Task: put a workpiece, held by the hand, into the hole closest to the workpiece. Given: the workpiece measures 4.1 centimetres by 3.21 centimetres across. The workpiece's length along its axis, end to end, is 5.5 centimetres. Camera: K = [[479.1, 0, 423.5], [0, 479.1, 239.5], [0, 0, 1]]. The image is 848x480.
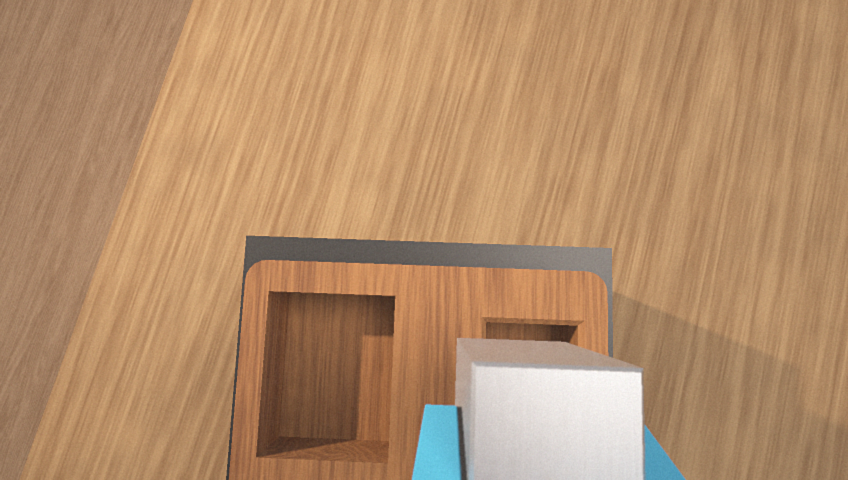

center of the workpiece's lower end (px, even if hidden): [509, 410]
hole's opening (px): [532, 383]
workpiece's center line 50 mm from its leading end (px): [551, 470]
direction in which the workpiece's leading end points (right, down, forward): [0.02, 0.12, 0.99]
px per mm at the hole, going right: 2.7
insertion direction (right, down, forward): [0.02, 0.12, 0.99]

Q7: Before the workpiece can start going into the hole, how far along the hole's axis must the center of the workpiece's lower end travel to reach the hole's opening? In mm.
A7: Can't tell exactly from nearly end-on: probably 28 to 48 mm. A look from the side would settle it.
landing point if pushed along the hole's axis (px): [492, 386]

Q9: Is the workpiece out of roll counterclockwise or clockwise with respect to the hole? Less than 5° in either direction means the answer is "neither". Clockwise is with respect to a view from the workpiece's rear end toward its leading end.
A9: neither

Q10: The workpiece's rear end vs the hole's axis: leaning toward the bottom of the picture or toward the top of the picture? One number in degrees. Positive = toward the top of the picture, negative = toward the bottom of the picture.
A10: 0

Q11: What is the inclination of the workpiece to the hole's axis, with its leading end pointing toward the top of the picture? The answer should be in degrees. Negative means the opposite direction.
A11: 0

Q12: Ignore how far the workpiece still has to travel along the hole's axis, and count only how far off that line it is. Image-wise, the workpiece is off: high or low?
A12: Low

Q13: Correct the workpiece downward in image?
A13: No
